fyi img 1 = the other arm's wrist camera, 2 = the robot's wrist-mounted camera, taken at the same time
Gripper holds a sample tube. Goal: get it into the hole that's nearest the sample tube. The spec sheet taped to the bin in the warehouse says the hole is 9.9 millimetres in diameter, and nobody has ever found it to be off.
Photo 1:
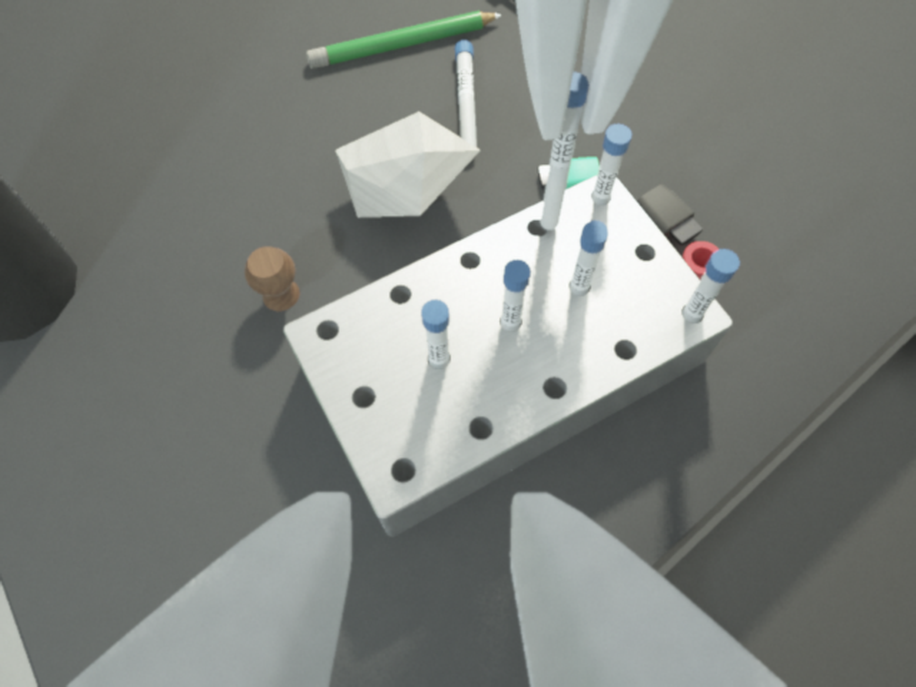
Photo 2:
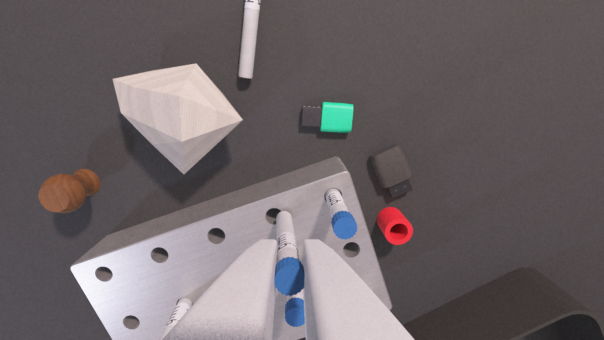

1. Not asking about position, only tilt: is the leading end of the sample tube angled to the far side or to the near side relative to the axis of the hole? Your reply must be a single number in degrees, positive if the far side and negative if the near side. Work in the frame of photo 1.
-7
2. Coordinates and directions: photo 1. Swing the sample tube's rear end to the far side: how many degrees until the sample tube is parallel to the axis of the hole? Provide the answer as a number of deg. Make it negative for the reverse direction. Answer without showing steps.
-7
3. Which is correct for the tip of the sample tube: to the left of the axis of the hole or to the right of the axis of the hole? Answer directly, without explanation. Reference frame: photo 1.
Right
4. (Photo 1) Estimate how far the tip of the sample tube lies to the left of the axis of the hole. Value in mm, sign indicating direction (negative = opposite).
-5
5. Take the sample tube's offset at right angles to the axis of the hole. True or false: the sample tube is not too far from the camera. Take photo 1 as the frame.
False
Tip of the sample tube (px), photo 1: [549, 223]
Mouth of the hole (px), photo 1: [537, 227]
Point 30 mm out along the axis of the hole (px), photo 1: [543, 186]
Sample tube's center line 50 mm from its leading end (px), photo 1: [565, 136]
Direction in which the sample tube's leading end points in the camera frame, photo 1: [-0.01, 0.53, 0.85]
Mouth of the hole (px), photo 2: [274, 216]
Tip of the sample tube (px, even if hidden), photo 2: [284, 218]
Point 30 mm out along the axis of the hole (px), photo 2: [271, 241]
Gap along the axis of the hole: 2 mm
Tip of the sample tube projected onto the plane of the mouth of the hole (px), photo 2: [284, 216]
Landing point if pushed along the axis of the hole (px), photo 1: [549, 226]
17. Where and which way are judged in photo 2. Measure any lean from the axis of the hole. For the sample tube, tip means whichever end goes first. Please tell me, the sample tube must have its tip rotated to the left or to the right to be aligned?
To the right.
